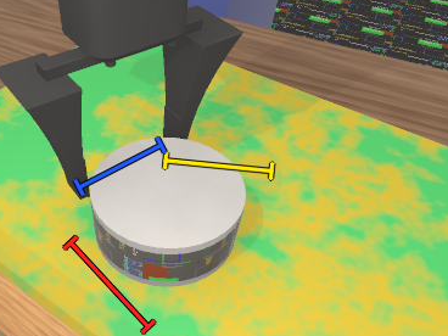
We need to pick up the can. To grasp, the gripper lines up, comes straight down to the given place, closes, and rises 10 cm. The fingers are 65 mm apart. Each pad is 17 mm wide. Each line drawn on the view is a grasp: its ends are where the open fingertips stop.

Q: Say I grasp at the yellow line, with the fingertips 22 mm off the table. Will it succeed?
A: No
